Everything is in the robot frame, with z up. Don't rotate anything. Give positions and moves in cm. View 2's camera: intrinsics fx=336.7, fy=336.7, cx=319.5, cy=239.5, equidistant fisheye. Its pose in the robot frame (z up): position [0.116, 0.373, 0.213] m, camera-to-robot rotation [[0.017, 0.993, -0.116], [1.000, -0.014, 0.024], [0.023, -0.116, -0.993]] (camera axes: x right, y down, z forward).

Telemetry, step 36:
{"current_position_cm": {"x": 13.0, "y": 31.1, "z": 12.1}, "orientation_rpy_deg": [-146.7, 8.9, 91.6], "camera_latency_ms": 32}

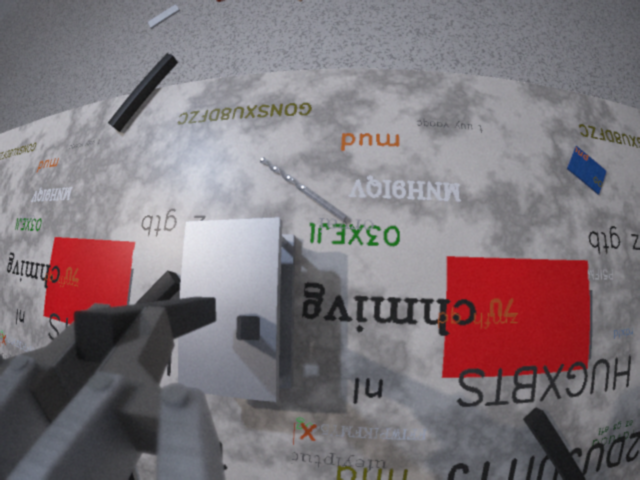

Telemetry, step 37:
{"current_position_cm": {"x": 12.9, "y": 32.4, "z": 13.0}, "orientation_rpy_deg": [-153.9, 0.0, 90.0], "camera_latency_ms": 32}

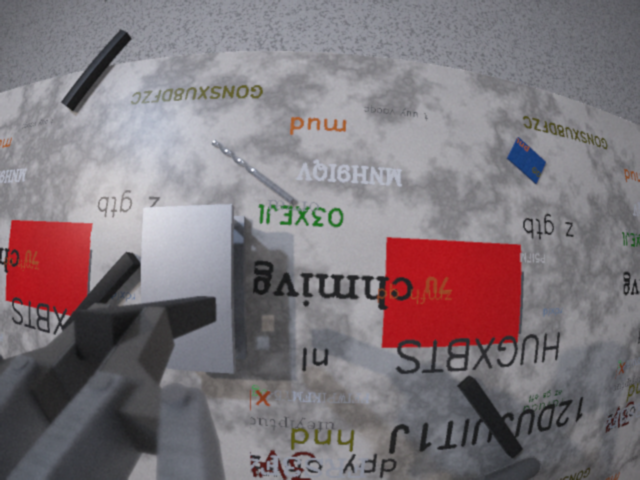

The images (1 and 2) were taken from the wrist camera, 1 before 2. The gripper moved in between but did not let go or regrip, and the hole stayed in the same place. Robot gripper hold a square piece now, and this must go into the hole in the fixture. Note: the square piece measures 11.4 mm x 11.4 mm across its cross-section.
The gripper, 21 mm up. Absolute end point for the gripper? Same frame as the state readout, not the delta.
{"x": 12.9, "y": 32.4, "z": 15.1}

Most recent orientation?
[-153.9, 0.0, 90.0]

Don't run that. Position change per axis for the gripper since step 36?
{"x": -0.1, "y": 1.3, "z": 0.9}

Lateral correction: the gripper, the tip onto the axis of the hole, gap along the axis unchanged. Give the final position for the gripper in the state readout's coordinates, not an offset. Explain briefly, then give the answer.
Now at {"x": 12.9, "y": 32.4, "z": 13.0}
Move by {"x": 0.1, "y": -0.8, "z": 0.0}
x: 12.9 + 0.1 = 13.0
y: 32.4 - 0.8 = 31.6
z: 13.0 + 0.0 = 13.0
=> {"x": 13.0, "y": 31.6, "z": 13.0}
